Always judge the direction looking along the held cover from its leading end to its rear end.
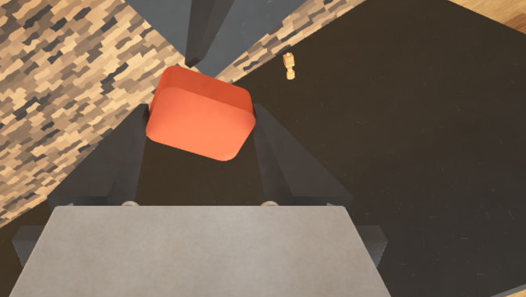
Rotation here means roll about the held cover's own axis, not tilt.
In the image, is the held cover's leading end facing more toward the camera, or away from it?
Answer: away
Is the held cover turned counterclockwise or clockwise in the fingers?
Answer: counterclockwise
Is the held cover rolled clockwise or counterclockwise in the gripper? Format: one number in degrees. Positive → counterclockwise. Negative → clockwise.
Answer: +21.8
